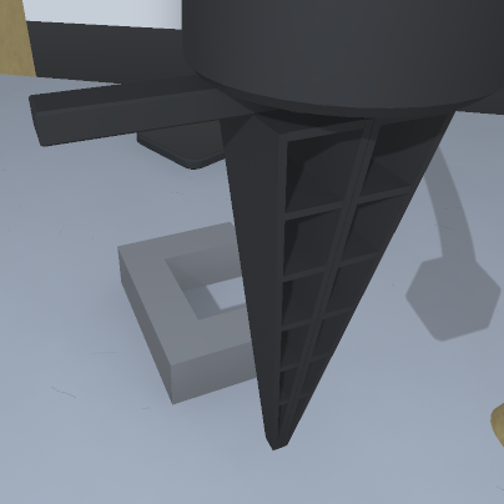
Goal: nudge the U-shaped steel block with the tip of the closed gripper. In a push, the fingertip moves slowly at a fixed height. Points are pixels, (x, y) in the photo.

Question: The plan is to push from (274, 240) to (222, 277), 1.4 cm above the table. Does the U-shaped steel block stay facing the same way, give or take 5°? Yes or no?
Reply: Yes

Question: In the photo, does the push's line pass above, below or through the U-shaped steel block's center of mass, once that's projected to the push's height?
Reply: Through it

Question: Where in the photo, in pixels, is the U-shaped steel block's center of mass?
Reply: (194, 303)
